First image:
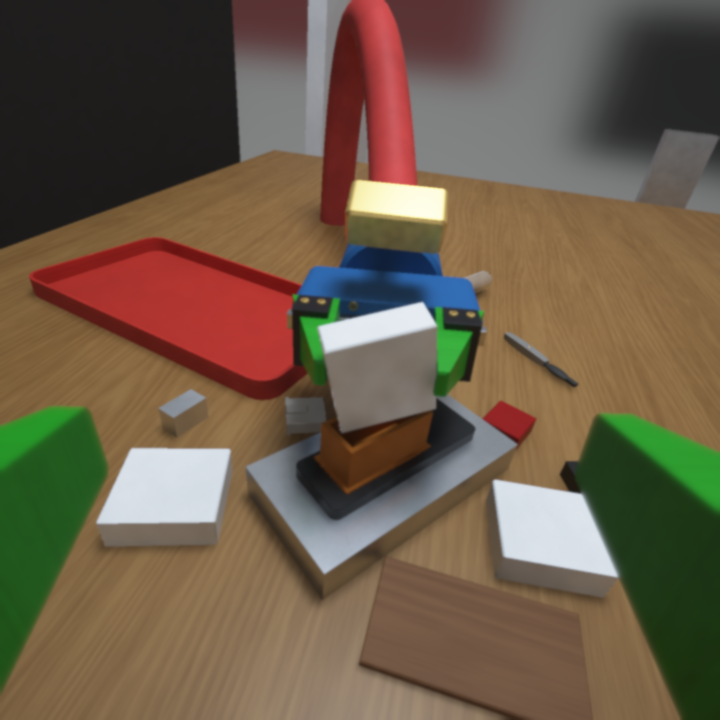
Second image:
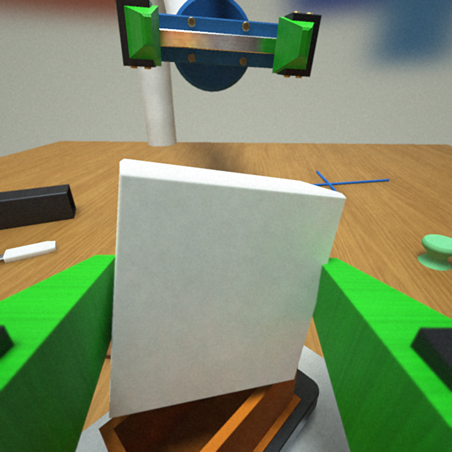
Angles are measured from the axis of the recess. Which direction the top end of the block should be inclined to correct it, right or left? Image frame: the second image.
It should be inclined to the left.
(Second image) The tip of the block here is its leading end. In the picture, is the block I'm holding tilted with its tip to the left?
Yes
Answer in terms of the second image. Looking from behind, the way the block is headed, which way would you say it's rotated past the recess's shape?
Clockwise.
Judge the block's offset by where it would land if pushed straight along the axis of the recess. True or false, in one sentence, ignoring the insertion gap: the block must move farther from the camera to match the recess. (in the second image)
False, it must not move farther from the camera.
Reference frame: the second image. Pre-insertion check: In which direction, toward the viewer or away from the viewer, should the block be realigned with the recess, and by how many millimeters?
Toward the viewer, 0.7 mm
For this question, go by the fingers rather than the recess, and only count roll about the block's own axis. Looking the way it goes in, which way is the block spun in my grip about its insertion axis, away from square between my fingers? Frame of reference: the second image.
Counterclockwise
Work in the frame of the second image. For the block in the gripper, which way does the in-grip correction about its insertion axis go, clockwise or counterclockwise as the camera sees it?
clockwise
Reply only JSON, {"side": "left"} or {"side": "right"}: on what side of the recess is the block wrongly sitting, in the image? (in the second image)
{"side": "left"}
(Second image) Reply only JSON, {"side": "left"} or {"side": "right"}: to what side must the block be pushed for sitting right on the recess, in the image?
{"side": "right"}
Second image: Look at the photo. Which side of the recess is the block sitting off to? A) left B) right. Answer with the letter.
A
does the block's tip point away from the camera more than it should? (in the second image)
no
